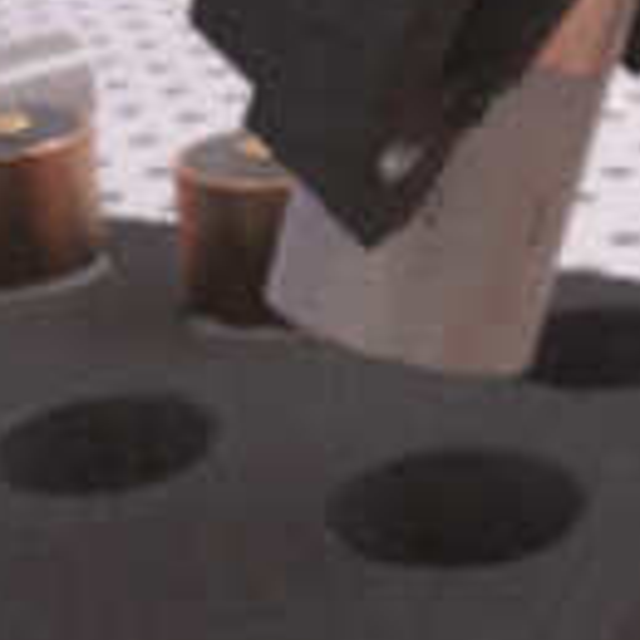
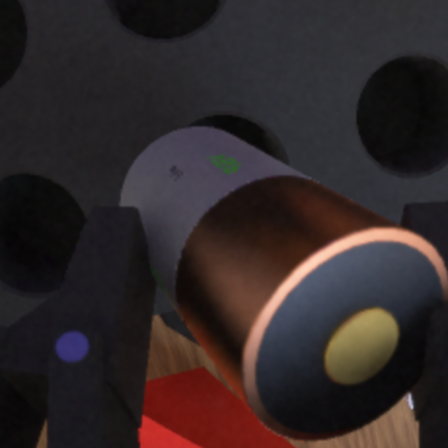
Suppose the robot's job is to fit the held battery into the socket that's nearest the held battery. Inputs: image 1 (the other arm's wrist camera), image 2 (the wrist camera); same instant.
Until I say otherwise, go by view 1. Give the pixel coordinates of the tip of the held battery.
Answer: (397, 328)

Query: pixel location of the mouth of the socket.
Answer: (452, 501)

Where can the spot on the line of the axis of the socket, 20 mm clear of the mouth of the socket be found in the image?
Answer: (446, 360)

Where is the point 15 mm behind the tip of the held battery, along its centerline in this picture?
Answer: (430, 211)

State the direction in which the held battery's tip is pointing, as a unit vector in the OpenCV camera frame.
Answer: [-0.27, 0.91, 0.32]

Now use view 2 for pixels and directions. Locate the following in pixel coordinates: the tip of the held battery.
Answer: (194, 200)

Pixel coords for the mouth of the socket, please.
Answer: (223, 178)

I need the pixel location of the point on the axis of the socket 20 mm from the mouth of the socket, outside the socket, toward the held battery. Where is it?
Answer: (230, 194)

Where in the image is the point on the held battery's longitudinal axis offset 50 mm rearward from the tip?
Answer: (314, 308)

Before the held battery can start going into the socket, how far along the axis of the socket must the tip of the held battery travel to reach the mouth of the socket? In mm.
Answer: 27 mm

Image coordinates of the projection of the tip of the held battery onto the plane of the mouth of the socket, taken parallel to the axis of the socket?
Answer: (191, 178)

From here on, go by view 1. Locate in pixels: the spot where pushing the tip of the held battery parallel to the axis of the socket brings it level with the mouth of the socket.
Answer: (408, 525)

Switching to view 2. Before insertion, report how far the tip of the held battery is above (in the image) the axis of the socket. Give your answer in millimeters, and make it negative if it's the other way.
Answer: 0

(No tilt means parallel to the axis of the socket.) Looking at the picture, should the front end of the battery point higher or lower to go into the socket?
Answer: lower

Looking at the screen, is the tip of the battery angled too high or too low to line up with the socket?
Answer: Too high

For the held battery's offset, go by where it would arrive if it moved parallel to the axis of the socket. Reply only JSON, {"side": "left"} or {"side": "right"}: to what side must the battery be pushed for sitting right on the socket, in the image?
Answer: {"side": "right"}

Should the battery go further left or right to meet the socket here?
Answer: right

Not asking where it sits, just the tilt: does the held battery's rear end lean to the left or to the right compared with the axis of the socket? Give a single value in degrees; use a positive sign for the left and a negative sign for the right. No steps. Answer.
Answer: -18.3
